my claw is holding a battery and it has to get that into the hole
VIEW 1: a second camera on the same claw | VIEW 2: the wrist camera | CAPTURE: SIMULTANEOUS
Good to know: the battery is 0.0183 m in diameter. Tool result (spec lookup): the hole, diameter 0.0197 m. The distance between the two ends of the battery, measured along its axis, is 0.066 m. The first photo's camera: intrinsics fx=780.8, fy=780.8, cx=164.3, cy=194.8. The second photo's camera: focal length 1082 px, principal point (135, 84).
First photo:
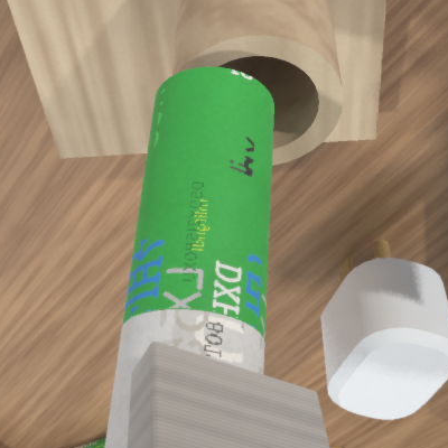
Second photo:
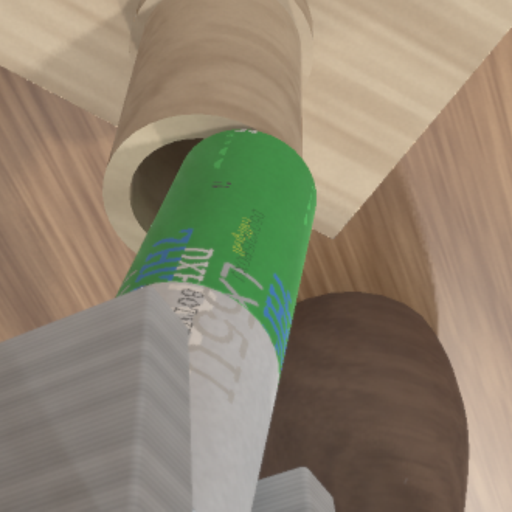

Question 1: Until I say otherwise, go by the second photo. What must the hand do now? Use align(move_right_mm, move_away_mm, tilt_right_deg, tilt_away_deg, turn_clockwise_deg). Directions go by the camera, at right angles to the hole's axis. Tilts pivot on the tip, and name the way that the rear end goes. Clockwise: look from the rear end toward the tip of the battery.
align(-5.8, 4.1, 7, 8, 0)
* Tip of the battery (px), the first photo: (214, 104)
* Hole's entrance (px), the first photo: (255, 106)
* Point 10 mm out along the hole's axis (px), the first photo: (257, 150)
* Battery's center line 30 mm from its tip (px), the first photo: (197, 282)
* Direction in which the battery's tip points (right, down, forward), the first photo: [0.11, -0.84, 0.52]
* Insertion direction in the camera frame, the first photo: [0.06, -0.73, 0.68]
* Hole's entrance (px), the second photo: (201, 199)
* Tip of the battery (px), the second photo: (246, 192)
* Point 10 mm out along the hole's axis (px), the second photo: (195, 245)
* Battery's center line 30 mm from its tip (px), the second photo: (201, 318)
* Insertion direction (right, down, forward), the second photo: [0.13, -0.50, 0.86]
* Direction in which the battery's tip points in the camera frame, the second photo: [0.25, -0.35, 0.90]
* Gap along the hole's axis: 3 mm
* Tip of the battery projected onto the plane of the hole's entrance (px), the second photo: (247, 179)
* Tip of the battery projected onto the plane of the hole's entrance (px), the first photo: (214, 92)
